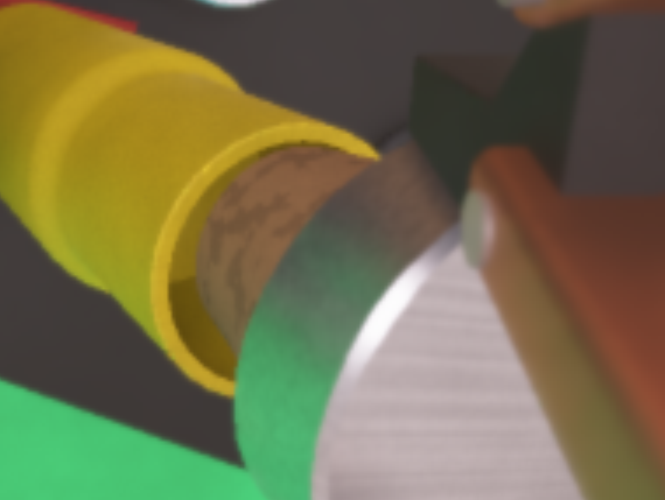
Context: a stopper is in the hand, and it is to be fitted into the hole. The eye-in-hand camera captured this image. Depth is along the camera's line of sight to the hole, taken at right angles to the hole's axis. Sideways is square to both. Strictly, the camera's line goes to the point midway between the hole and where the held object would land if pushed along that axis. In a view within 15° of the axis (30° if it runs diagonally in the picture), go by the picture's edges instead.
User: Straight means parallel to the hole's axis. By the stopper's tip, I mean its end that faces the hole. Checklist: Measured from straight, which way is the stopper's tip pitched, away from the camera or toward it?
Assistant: The tip is pitched 5° toward the camera.
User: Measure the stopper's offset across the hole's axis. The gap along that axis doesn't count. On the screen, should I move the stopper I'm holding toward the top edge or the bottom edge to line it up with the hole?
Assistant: bottom
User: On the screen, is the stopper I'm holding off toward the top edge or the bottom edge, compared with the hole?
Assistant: top
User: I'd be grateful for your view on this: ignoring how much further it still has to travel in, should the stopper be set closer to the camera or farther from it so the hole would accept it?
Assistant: farther
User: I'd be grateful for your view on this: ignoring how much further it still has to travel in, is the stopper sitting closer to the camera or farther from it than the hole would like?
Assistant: closer
